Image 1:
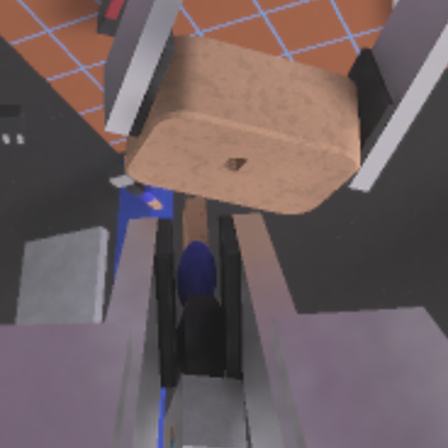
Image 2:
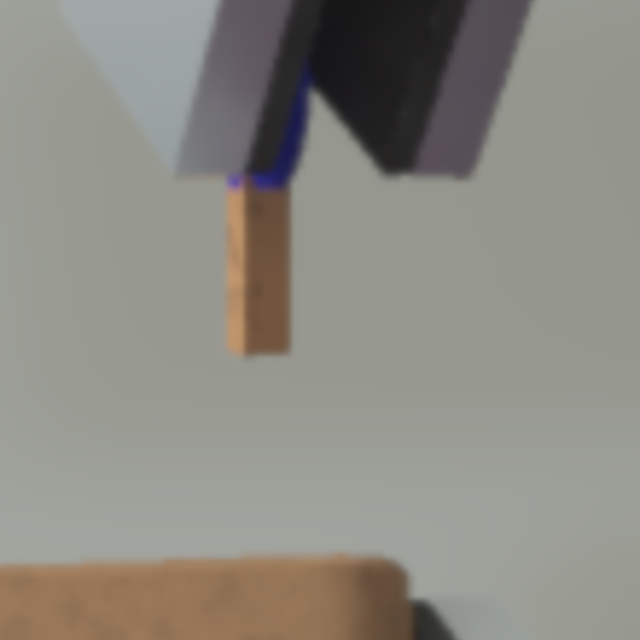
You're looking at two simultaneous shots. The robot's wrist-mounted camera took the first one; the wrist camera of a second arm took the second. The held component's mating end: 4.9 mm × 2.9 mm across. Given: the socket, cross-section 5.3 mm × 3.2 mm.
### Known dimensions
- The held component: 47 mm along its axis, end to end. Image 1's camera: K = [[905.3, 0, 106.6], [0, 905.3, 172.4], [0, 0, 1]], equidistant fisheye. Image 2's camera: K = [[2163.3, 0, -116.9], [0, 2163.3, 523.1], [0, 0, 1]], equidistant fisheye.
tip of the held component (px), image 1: (193, 206)
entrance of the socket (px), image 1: (234, 164)
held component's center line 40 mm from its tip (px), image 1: (201, 424)
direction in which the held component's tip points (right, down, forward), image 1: [0.04, -0.68, 0.73]
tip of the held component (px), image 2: (258, 352)
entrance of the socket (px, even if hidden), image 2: (111, 589)
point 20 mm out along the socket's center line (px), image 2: (97, 266)
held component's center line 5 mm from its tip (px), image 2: (259, 267)
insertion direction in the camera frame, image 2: [0.02, 0.99, -0.17]
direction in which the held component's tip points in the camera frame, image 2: [0.01, 0.99, 0.16]
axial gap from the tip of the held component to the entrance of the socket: 13 mm
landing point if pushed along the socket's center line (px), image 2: (270, 569)
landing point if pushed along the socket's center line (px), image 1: (196, 136)
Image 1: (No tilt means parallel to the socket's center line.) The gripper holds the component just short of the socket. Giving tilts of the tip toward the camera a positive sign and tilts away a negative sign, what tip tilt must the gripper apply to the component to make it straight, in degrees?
+19°
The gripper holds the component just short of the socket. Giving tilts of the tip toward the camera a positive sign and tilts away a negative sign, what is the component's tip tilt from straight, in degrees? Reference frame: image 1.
-19°
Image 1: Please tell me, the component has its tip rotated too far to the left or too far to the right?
Too far to the left.
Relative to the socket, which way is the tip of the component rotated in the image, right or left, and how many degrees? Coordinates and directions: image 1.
Left, 5 degrees
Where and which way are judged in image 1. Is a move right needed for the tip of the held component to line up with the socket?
yes
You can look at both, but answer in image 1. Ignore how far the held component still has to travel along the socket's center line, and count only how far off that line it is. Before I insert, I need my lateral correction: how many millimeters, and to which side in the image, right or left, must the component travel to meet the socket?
6 mm, right
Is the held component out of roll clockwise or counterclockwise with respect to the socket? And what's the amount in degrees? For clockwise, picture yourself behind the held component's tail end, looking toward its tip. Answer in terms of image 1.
Unclear from this view: probably between 2° clockwise and 35° counterclockwise. A closer look or another angle would help.
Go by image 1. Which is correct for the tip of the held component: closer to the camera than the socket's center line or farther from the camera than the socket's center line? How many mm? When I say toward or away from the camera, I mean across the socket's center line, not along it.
closer, 9 mm
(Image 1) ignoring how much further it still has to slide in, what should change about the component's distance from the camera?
make it farther
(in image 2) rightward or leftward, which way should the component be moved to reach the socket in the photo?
leftward
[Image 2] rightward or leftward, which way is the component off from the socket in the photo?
rightward
